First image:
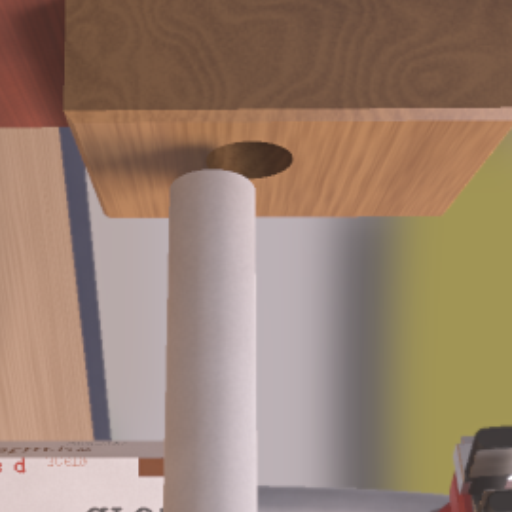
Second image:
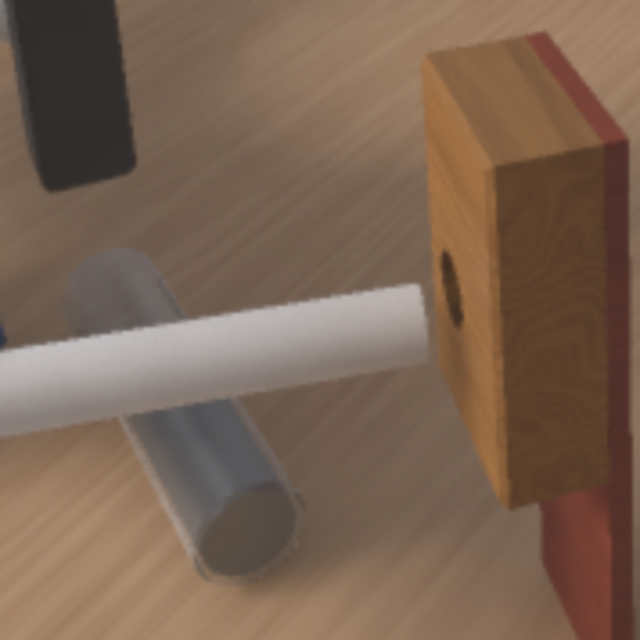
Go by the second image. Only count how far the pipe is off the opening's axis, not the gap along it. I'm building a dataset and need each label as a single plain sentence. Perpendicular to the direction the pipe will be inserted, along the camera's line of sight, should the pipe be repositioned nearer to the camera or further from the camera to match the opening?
It should be repositioned nearer to the camera.

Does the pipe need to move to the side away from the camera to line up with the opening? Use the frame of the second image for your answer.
No

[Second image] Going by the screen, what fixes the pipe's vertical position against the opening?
Bring it higher

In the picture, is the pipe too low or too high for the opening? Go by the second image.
It's too low in the picture.

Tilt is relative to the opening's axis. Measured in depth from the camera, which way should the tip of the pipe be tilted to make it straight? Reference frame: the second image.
Away from the camera

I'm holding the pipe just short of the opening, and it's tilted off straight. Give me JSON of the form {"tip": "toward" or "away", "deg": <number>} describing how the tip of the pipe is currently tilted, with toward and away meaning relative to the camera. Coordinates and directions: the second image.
{"tip": "toward", "deg": 5.4}

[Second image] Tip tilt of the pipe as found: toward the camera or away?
As found, the tip is tilted 5.4° toward the camera.

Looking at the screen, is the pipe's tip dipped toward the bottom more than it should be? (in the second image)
Yes
